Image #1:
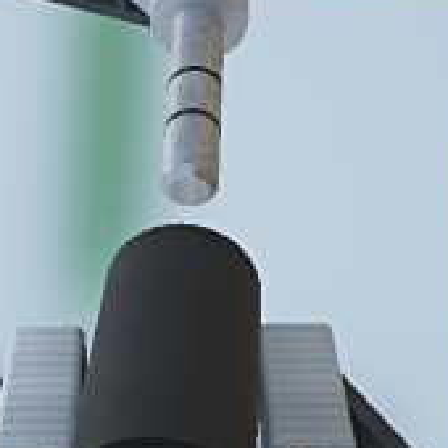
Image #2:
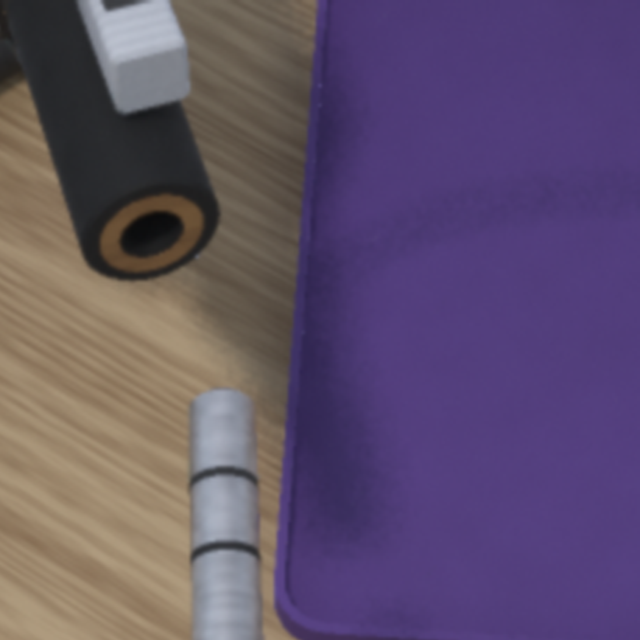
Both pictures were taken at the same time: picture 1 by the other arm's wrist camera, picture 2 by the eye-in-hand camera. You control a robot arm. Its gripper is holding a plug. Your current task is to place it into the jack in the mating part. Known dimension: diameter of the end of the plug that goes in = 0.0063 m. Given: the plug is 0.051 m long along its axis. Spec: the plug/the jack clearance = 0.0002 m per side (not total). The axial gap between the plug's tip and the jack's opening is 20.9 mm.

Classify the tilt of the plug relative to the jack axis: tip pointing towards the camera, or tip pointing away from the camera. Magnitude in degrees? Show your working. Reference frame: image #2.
If it were straight, the plug would be seen about 59° from end-on
It's seen about 56° from end-on
Its back end leans 59 - 56 = 3° towards the camera, so its tip points away from the camera
Final answer: 3 degrees away
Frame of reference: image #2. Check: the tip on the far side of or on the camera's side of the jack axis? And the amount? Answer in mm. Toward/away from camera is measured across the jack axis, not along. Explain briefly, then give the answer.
Image #2: tip at (221, 400), jack at (151, 234)
Image #1: tip at (189, 191), jack at (183, 288)
Let g be the gap along the axis, d the offset away from image #2's camera, and s the offset to the right in image #2
s ≈ 1.2 mm
In image #2 it looks 16.1 mm out along the axis: 0.79 g + 0.62 d = 16.1
In image #1 it looks -0.6 mm across the axis (right is positive): 1.0 d - 0.06 s = -0.6
Solving: g = 20.8 mm, d = -0.5 mm
Final answer: 0.5 mm to the camera's side
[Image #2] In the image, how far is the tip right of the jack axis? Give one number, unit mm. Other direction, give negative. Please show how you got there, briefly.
Tip at (221, 400), jack at (151, 234)
Gap along the axis ≈ 20.9 mm
Pushed straight in, it lands at (161, 227)
Its miss has a component of 11.6 px right
Scale that way ≈ 10.07 px/mm
Offset = 11.6 / 10.07 = 1.2 mm
Final answer: +1.2
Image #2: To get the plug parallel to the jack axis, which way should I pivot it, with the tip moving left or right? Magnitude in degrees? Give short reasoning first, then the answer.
Tip at (221, 400)
20 mm back along its center line: (226, 592)
If it were straight, that would be at (285, 584)
The difference has a component of 58.0 px left
At about 11.2 px/mm, that's 58.0 / 11.2 = 5.2 mm
Its back end leans asin(5.2 / 20) = 15° that way, so its tip points right
Final answer: 15 degrees left
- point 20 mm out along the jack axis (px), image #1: (195, 186)
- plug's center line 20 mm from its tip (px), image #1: (196, 73)
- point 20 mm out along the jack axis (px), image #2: (208, 399)
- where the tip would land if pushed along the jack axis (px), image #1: (175, 297)
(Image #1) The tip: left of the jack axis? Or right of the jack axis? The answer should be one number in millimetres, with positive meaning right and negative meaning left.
-0.6
